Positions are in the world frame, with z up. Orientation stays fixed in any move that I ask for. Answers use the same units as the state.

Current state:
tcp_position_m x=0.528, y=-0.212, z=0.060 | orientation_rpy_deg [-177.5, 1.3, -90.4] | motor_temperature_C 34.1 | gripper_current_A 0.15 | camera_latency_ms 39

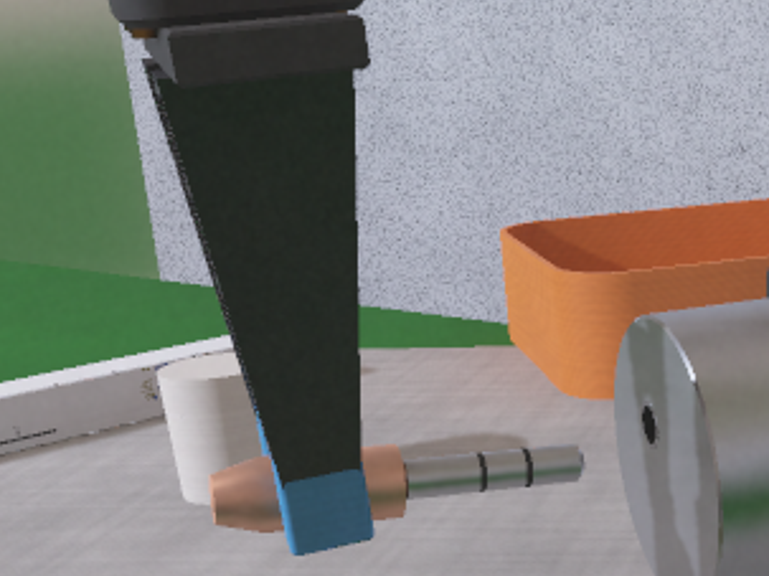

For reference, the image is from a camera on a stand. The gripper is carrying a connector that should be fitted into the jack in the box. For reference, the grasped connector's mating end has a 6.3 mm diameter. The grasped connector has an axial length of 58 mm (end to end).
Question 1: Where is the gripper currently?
x=0.528, y=-0.212, z=0.060
